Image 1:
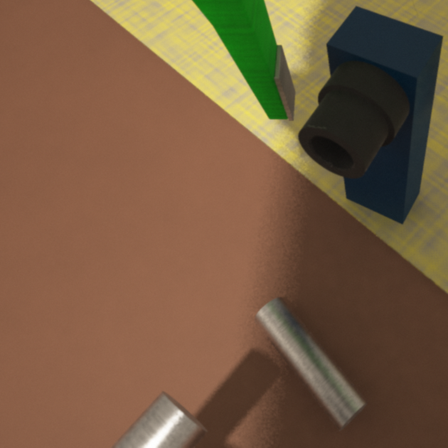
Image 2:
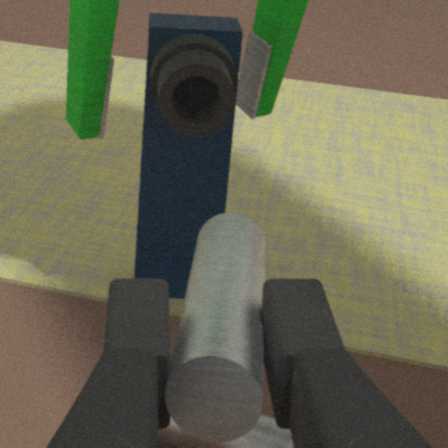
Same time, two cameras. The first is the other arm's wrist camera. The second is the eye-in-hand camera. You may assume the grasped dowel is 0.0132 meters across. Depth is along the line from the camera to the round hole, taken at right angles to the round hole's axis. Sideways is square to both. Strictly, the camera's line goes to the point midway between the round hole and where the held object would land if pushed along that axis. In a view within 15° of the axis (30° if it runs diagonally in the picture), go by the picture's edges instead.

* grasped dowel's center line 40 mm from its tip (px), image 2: (218,359)
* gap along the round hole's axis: 7.0 cm
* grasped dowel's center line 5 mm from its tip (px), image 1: (166,432)
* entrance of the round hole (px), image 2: (196,101)
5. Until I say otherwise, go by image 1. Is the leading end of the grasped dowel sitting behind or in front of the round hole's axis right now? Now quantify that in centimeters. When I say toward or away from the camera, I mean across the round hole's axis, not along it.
behind, 0.3 cm
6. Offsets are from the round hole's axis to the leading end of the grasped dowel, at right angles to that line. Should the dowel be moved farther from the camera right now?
No
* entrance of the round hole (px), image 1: (331,154)
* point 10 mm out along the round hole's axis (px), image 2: (198,114)
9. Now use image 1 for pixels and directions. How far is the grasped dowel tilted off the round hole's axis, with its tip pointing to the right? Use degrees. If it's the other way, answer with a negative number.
9.8
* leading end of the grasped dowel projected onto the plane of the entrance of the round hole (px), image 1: (342,166)
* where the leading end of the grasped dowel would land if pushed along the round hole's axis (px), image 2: (207,115)
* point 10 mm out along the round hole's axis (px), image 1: (312,181)
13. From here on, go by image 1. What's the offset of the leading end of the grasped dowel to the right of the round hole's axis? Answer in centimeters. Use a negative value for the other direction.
0.5
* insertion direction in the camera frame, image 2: [0.00, -0.33, 0.94]
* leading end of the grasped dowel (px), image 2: (231,244)
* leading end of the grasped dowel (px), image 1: (185,411)
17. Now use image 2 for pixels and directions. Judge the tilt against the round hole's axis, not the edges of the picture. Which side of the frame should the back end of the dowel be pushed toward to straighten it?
Right
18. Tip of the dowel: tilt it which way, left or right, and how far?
7.2° to the left
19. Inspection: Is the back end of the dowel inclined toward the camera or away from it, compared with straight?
The back end is inclined 6.8° toward the camera.
